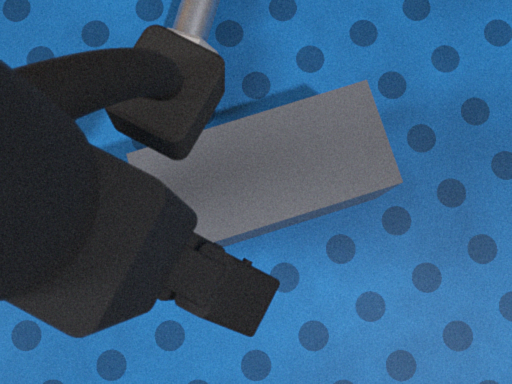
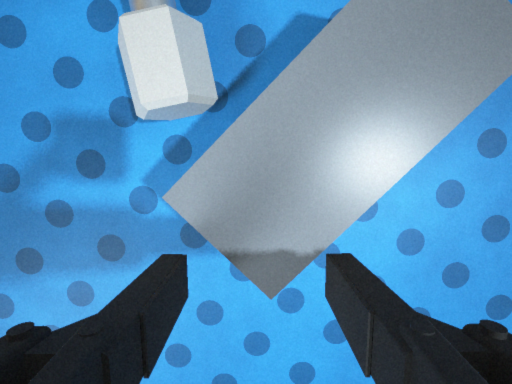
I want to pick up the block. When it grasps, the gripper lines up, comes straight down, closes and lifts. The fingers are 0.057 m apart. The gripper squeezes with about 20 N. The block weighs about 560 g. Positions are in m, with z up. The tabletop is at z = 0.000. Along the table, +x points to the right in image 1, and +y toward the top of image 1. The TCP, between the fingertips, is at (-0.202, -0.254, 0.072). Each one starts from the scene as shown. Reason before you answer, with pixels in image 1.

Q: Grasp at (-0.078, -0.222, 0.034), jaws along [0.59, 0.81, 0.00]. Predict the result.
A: Open fingertips: (344, 226) and (398, 152)
Their height above the table: 0.034 m
Way in: clear.
The fingers overlap it by 0.041 m from their tips.
They meet a corner or a slope.
That's too steep for friction to hold.
Answer: It slips out as the fingers close.

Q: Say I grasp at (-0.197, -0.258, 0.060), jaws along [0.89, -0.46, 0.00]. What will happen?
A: Open fingertips: (124, 222) and (214, 270)
Their height above the table: 0.060 m
Way in: clear.
The fingers overlap it by 0.015 m from their tips.
They meet a corner or a slope.
That's too steep for friction to hold.
Answer: It slips out as the fingers close.
